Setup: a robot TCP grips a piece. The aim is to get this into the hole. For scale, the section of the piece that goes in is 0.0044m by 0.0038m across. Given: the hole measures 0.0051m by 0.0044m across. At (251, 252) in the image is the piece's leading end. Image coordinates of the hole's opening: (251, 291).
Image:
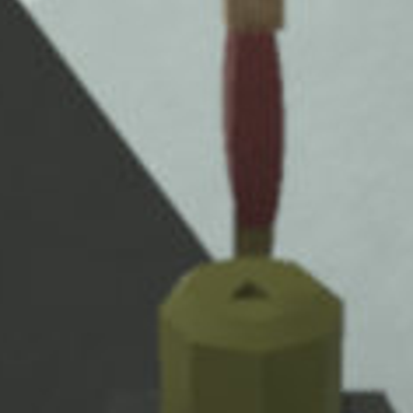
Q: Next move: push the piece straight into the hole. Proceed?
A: Yes. It's lined up and straight, so guide it straight in.
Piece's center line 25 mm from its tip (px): (252, 25)
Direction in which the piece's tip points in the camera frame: [0.00, 0.91, 0.42]
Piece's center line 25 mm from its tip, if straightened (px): (252, 25)
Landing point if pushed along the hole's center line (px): (251, 291)
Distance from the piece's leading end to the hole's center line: 0.0 mm
